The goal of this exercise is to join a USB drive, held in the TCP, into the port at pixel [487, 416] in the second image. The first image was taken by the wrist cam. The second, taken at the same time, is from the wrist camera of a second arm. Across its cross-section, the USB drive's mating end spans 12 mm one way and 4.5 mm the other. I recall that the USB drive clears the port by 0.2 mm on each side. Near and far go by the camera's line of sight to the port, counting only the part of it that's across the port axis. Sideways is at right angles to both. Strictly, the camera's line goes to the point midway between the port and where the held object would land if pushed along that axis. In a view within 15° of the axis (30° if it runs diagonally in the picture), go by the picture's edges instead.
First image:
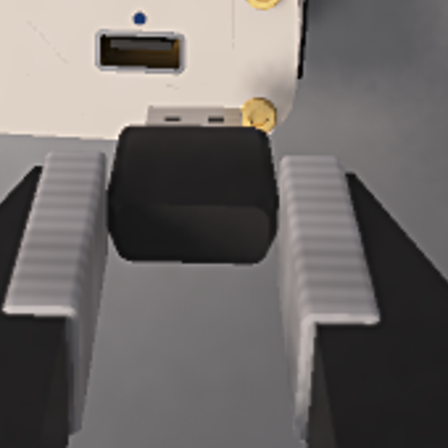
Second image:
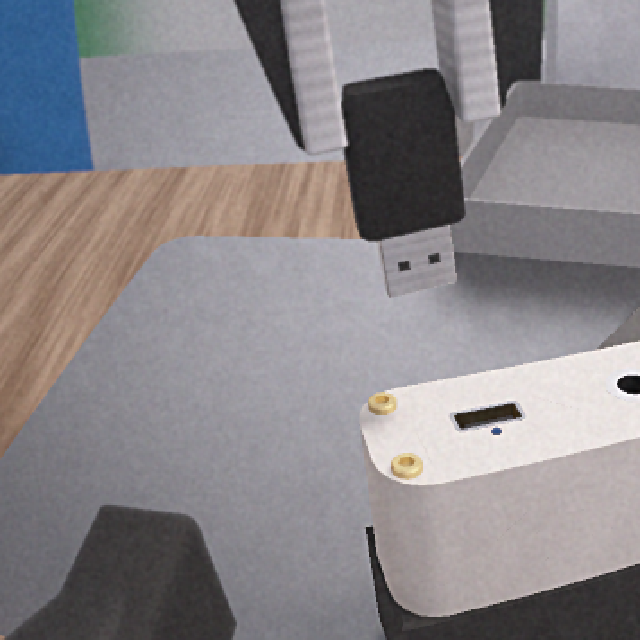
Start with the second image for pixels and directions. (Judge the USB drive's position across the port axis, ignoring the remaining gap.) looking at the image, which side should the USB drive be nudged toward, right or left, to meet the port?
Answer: right
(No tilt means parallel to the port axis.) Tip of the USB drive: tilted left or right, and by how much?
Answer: Right by 5°
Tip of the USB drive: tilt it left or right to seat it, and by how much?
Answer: Left by 5°
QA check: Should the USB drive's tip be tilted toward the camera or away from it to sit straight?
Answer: The tip should be tilted 4° toward the camera.
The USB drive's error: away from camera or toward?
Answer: Toward the camera.
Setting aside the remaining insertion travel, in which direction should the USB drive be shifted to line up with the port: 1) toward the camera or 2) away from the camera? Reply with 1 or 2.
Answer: 2
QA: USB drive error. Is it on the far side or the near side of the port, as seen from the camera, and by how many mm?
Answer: Near side, 3.6 mm
